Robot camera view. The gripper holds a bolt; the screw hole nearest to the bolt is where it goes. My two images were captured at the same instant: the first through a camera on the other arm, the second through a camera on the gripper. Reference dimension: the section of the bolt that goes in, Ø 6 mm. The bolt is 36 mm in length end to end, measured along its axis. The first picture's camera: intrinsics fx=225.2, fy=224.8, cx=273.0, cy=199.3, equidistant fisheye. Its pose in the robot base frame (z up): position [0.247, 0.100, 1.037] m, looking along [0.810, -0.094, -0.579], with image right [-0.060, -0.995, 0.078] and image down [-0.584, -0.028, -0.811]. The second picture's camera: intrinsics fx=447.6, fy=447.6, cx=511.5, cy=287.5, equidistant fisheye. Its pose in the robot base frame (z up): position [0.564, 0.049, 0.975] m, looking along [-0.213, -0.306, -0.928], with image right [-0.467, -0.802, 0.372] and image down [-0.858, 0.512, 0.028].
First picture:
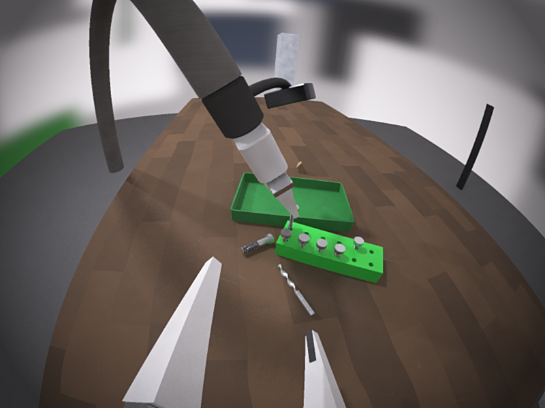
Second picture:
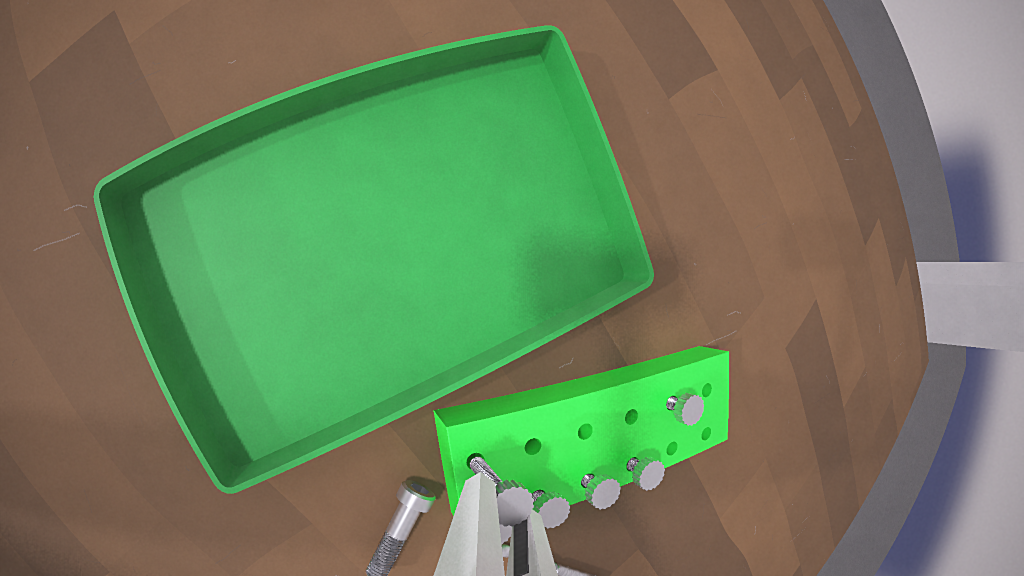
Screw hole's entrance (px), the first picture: (290, 228)
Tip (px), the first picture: (290, 226)
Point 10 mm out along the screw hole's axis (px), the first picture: (291, 223)
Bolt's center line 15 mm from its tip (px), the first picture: (291, 218)
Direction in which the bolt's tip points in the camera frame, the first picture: [-0.08, 0.81, 0.58]
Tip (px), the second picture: (477, 463)
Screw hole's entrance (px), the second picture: (475, 461)
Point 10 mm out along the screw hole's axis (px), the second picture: (483, 471)
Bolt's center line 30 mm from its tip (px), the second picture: (505, 498)
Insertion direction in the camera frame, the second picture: [-0.37, -0.03, 0.93]
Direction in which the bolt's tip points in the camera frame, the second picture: [-0.37, -0.03, 0.93]
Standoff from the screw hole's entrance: 3 mm
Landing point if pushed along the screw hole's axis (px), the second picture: (474, 460)
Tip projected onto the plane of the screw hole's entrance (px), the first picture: (290, 228)
